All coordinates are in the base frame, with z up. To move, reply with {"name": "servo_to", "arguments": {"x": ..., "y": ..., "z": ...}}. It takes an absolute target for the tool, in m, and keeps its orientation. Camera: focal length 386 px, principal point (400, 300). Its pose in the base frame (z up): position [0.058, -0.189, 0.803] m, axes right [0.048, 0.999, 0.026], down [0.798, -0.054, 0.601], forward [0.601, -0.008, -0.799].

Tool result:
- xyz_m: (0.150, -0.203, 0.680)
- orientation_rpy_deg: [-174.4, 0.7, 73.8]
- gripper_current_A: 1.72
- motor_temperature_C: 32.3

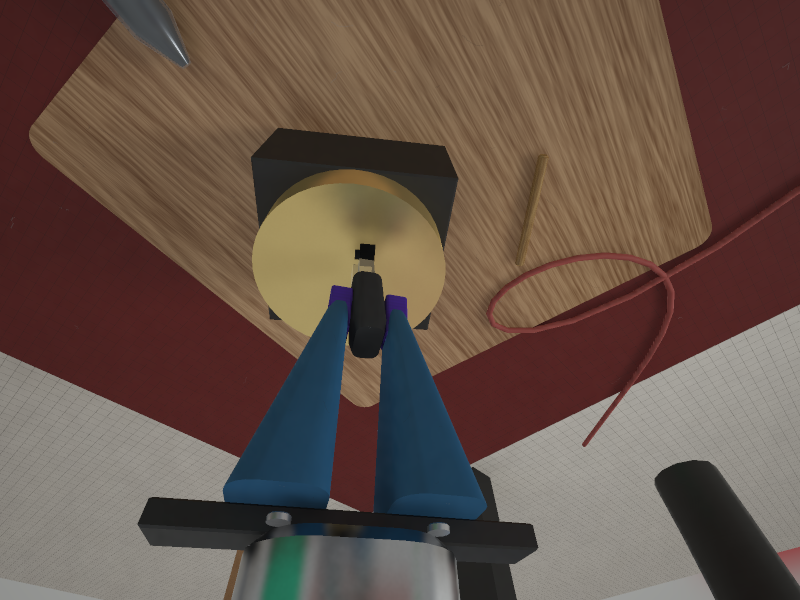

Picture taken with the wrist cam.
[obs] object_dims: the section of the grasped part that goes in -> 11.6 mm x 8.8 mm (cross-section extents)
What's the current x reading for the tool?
0.150 m
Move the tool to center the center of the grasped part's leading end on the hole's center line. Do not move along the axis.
{"name": "servo_to", "arguments": {"x": 0.147, "y": -0.202, "z": 0.680}}
